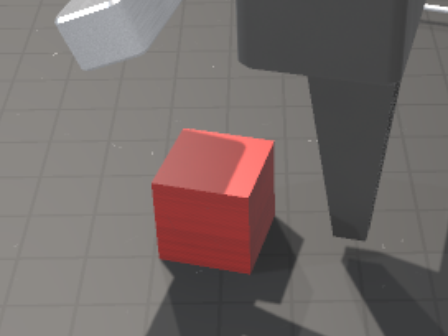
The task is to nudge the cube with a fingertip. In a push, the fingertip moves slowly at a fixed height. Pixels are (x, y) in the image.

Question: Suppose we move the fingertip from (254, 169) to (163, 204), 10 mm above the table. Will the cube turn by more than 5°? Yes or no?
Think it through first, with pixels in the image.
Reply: In the image, it goes mostly left.
The center of mass is at (216, 200). Projected to the push's height, it's at (217, 218).
The push's line passes above the center of mass.
Pushing left, above the center of mass, turns it counterclockwise.
Answer: Yes
